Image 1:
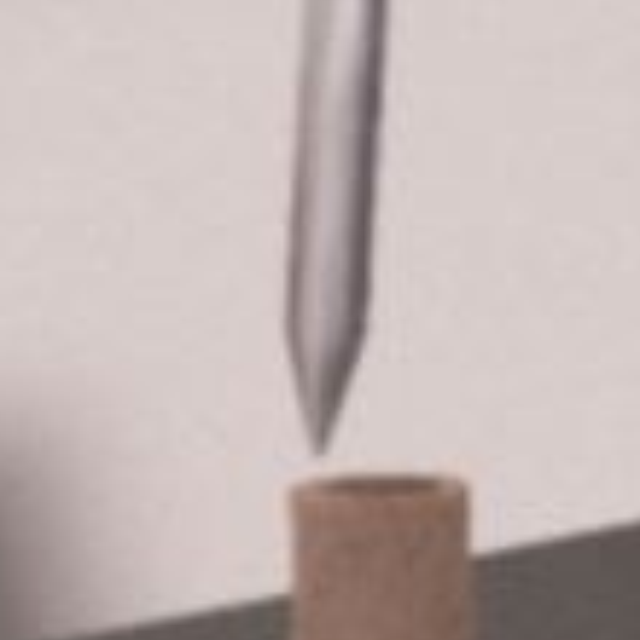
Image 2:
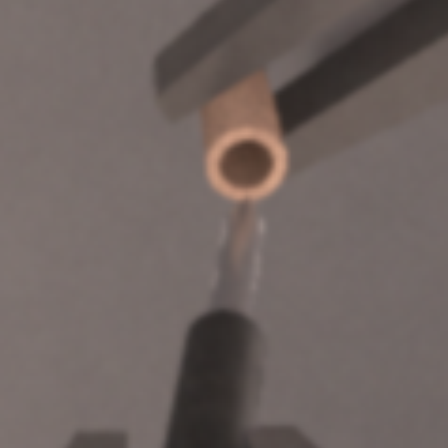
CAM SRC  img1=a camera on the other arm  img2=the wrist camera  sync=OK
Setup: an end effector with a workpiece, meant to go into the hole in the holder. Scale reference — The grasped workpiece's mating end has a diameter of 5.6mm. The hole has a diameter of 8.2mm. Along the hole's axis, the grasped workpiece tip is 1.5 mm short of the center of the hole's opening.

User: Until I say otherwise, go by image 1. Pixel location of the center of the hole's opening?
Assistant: (379, 486)

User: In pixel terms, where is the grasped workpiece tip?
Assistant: (317, 459)

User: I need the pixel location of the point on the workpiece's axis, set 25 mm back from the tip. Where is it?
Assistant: (341, 72)

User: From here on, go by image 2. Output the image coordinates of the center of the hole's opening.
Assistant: (246, 164)

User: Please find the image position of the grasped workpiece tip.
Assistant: (248, 197)

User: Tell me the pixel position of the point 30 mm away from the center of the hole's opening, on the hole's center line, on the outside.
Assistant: (265, 269)

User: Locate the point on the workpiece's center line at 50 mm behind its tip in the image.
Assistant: (217, 391)

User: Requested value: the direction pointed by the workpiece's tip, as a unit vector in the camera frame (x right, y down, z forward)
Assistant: [0.14, -0.56, 0.82]

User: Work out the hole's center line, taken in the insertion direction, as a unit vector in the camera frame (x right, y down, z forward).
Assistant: [-0.01, -0.57, 0.82]

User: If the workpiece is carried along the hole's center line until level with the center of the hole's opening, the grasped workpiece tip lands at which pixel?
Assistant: (247, 192)

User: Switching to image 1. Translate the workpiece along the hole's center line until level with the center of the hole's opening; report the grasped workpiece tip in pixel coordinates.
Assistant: (318, 482)

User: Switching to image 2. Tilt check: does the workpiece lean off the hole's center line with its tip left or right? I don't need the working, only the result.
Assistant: right

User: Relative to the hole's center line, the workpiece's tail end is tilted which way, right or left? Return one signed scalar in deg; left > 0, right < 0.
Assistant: +9

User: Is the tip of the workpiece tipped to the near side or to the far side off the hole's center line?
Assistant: far side

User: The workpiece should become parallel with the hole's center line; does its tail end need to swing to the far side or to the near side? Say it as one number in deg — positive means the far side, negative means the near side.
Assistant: +2

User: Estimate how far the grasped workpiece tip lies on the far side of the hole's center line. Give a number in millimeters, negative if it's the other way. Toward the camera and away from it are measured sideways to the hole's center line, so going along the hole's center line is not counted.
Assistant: +4.5

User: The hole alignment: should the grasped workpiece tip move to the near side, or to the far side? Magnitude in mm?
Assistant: near side, 4.5 mm

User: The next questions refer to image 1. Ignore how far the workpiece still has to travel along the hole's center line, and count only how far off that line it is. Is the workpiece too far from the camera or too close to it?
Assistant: Too far from the camera, by 2.3 mm.

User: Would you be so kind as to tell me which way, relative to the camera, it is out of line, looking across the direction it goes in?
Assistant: Away from the camera
